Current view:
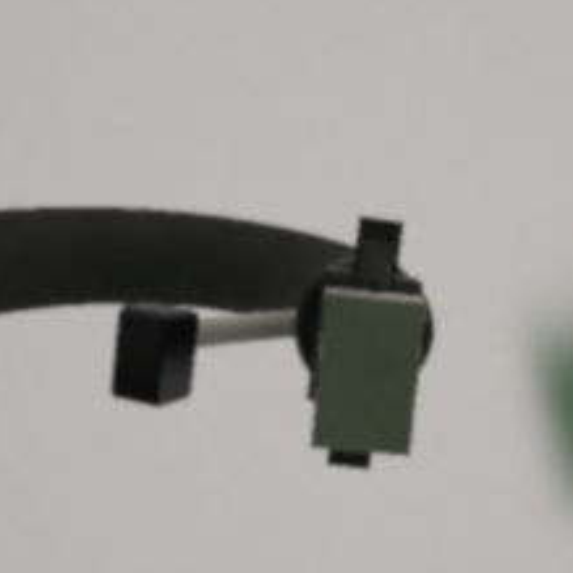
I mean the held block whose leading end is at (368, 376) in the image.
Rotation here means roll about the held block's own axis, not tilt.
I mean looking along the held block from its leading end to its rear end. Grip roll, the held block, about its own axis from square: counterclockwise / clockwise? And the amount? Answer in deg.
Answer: counterclockwise, 2°
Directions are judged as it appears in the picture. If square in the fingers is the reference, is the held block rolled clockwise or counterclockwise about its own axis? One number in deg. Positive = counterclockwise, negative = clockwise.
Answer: +2
